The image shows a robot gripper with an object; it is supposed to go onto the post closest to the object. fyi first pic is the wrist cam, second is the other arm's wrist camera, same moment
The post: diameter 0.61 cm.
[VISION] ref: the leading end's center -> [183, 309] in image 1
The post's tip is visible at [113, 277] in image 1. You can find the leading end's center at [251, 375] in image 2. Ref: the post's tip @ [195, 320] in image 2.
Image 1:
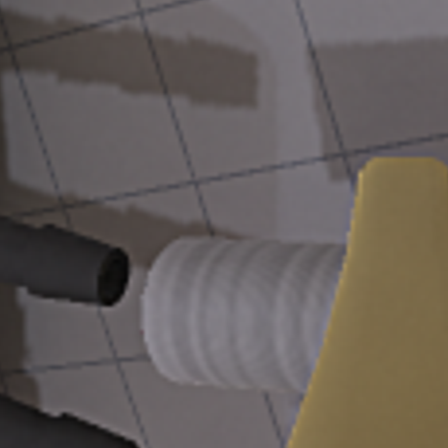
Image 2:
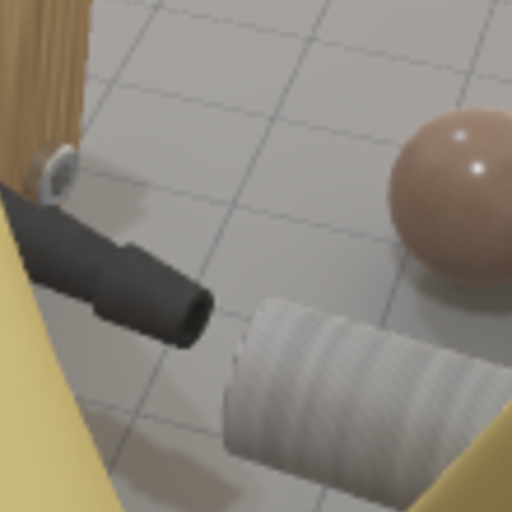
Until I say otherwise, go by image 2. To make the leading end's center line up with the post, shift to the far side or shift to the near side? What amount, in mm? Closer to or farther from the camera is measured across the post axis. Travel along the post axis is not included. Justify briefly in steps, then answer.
Image 2: leading end at [251, 375], post at [195, 320]
Image 1: leading end at [183, 309], post at [113, 277]
Let g be the gap along the axis, d the offset away from image 2's camera, and s the offset downward in image 2
s ≈ 1.7 mm
In image 2 it looks 5.2 mm out along the axis: 0.92 g + 0.4 d = 5.2
In image 1 it looks 1.2 mm across the axis (down is positive): -0.98 d + 0.2 s = 1.2
Solving: g = 6.0 mm, d = -0.9 mm
Final answer: far side, 0.9 mm
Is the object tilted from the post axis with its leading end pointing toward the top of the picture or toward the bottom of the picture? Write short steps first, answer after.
Leading end at [251, 375]
10 mm back along its center line: [387, 419]
If it were straight, that would be at [375, 437]
The difference has a component of 22.0 px toward the top of the picture
At about 14.6 px/mm, that's 22.0 / 14.6 = 1.5 mm
Its rear end leans asin(1.5 / 10) = 9° that way, so its leading end points toward the bottom of the picture
Final answer: down
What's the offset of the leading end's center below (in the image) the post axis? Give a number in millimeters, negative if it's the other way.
1.7
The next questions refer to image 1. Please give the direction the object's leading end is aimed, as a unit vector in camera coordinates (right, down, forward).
[-0.87, -0.01, 0.49]
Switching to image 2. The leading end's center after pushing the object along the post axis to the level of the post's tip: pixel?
[180, 339]
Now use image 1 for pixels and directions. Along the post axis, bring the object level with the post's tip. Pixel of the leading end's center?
[120, 294]
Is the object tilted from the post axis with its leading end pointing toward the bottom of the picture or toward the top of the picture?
down
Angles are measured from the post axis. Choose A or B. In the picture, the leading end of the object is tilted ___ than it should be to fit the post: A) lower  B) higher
A
